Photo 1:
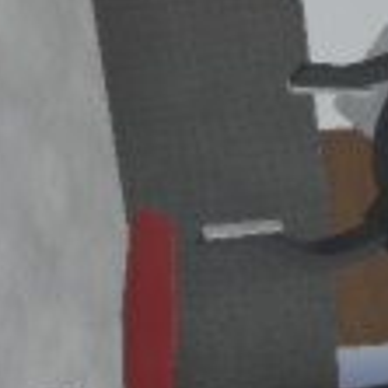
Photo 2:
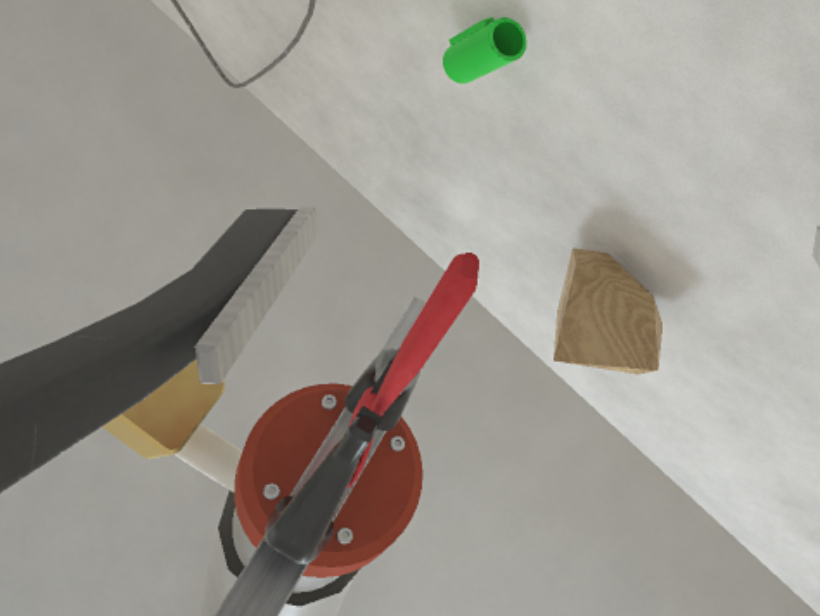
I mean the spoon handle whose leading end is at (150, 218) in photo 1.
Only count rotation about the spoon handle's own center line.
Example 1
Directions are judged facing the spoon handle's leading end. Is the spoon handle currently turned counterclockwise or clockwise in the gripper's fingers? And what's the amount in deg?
21° counterclockwise
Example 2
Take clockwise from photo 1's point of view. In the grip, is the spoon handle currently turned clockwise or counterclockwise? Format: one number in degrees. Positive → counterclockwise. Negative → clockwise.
-21
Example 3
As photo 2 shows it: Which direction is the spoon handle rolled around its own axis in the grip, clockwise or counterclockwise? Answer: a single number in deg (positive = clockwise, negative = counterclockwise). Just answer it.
-21
